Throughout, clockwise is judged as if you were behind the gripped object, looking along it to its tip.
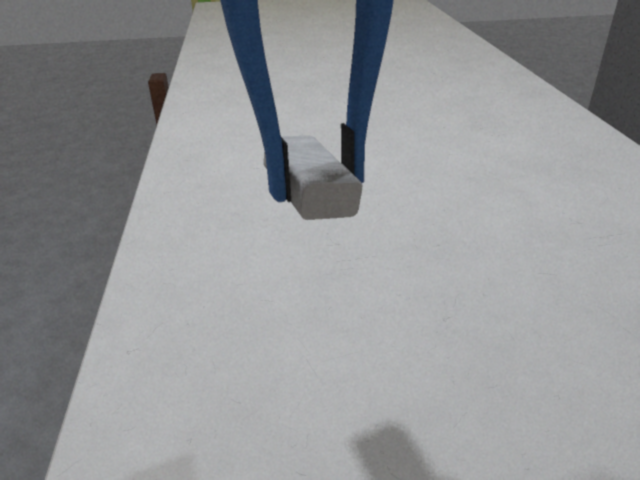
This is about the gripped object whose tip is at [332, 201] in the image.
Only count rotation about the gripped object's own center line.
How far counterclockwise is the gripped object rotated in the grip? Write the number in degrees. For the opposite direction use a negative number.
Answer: 10
